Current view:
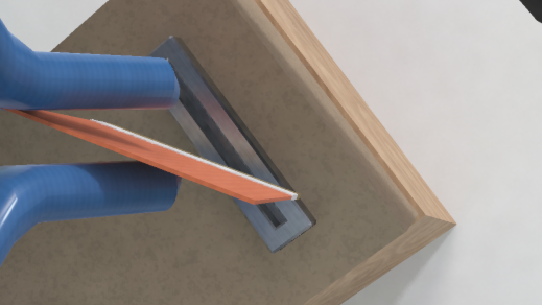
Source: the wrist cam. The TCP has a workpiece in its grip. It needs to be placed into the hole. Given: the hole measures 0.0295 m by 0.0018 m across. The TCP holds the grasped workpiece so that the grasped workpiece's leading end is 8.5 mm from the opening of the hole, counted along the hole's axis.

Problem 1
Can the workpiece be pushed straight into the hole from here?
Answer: No. Swing the workpiece's rear end 3° down in the image and 5° away from the camera, pivoting on its leading end. Twist it 33° clockwise, as seen from its rear end. Shift the workpiece 2 mm up in the image. Then push it straight in.
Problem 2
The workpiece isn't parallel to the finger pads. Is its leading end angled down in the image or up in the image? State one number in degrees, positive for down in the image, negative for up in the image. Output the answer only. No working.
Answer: +3
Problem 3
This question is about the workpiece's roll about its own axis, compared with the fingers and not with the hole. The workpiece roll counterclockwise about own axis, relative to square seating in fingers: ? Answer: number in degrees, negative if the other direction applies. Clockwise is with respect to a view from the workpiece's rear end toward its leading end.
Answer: -21
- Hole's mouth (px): [220, 142]
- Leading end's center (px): [203, 160]
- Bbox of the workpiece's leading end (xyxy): [114, 125, 297, 197]
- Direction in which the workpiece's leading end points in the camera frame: [0.24, 0.04, 0.97]
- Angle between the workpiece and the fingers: 36°
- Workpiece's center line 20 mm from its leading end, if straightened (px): [154, 167]
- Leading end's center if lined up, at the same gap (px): [203, 144]
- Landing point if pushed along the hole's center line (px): [220, 158]
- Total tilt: 6°
